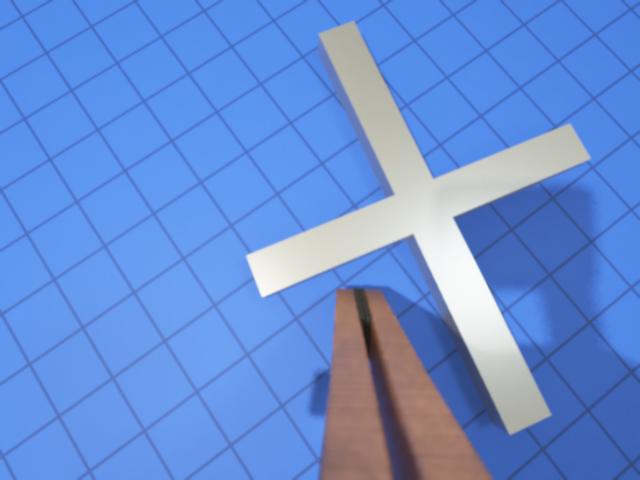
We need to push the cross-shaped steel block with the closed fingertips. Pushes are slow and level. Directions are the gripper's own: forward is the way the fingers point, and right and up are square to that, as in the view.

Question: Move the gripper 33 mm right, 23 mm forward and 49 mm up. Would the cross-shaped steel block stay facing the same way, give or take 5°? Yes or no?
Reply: Yes
